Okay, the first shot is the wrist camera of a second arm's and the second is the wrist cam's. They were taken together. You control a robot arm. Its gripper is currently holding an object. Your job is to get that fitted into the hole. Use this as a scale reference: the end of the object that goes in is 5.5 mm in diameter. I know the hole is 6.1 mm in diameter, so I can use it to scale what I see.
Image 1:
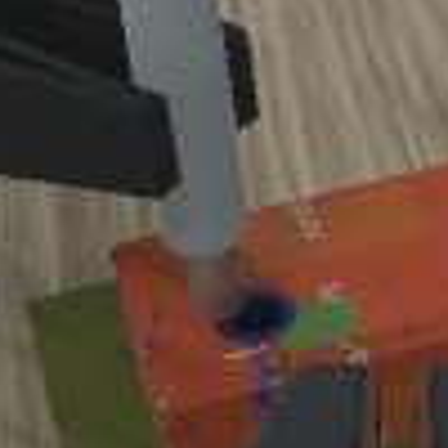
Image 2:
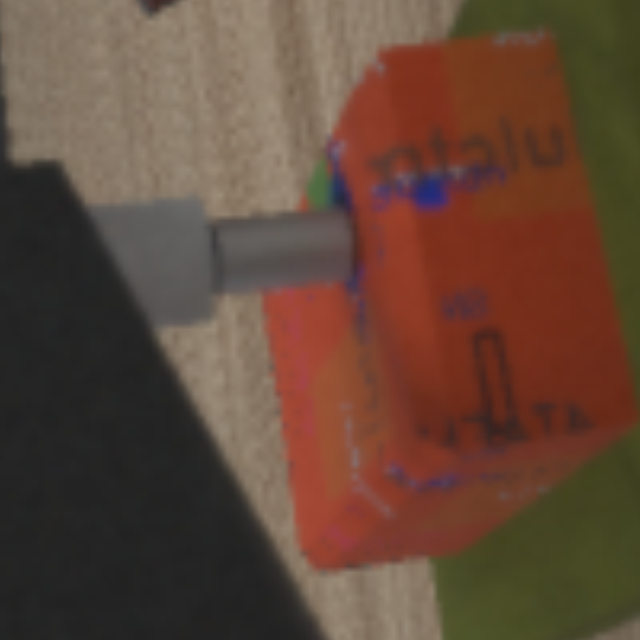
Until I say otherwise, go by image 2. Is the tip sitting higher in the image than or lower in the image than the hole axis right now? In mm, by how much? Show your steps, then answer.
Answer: Tip at (354, 242), hole at (343, 231)
Gap along the axis ≈ 0.1 mm
Pushed straight in, it lands at (356, 242)
Its miss has a component of 12.3 px down in the image
Scale that way ≈ 13.66 px/mm
Offset = 12.3 / 13.66 = 0.9 mm
Answer: Lower, 0.9 mm

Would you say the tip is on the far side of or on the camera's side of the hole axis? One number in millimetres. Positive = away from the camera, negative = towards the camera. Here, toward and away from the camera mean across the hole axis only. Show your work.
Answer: Image 2: tip at (354, 242), hole at (343, 231)
Image 1: tip at (220, 310), hole at (255, 315)
Let g be the gap along the axis, d the offset away from image 2's camera, and s the offset downward in image 2
s ≈ 0.9 mm
In image 2 it looks -0.7 mm out along the axis: 0.98 g + 0.22 d = -0.7
In image 1 it looks -3.6 mm across the axis (right is positive): 0.99 d + 0.16 s = -3.6
Solving: g = 0.1 mm, d = -3.8 mm
Answer: -3.8

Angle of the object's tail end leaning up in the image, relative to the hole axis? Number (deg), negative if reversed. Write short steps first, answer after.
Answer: Tip at (354, 242)
10 mm back along its center line: (217, 258)
If it were straight, that would be at (217, 258)
The difference has a component of 0.0 px down in the image
At about 14.0 px/mm, that's 0.0 / 14.0 = 0.0 mm
Its tail end leans asin(0.0 / 10) = 0° that way
Answer: 0
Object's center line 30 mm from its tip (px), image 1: (180, 71)
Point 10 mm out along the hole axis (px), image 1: (243, 240)
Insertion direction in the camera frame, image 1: [0.07, 0.76, 0.64]
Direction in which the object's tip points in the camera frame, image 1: [0.07, 0.76, 0.64]
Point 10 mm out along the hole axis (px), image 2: (210, 246)
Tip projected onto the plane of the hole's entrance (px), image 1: (220, 311)

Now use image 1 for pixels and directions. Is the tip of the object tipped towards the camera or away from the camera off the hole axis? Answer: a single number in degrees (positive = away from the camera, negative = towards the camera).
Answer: 0
